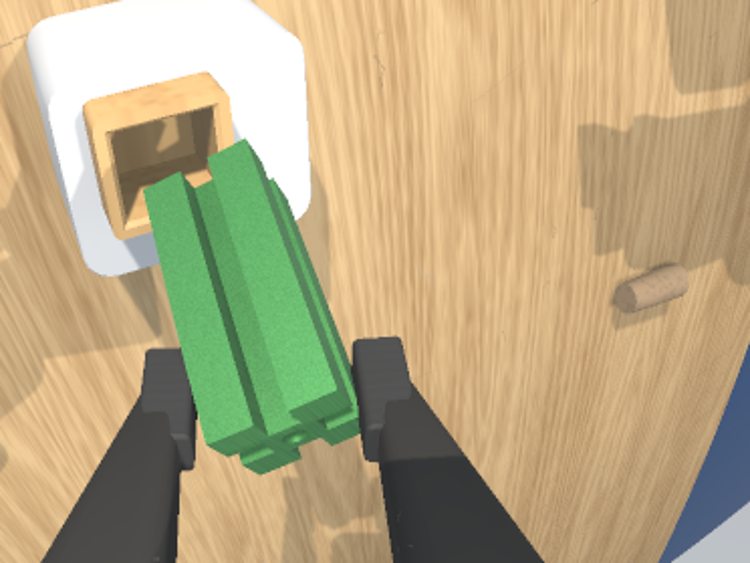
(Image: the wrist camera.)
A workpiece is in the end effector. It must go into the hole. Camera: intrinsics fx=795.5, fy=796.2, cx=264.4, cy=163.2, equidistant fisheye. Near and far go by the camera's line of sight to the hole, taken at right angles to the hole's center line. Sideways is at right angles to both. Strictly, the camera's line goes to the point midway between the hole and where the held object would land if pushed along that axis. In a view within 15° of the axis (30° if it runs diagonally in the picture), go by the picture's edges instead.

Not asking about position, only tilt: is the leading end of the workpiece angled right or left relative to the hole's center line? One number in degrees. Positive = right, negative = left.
12

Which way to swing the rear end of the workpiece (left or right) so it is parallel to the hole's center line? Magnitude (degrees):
right, 12°

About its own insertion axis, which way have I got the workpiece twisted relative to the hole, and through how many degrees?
Counterclockwise, through 24 degrees.

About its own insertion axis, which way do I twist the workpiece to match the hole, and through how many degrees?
Clockwise, through 24 degrees.

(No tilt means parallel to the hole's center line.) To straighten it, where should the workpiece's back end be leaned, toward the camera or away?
It should be leaned toward the camera.

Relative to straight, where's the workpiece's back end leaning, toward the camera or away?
It's leaning away from the camera.

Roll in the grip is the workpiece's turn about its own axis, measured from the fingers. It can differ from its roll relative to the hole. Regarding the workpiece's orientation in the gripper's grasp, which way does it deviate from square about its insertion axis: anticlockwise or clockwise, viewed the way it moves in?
Anticlockwise
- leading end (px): (217, 194)
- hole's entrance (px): (170, 167)
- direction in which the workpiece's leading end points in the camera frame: [-0.27, -0.72, 0.64]
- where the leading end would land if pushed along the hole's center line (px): (188, 149)
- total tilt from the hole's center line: 18°
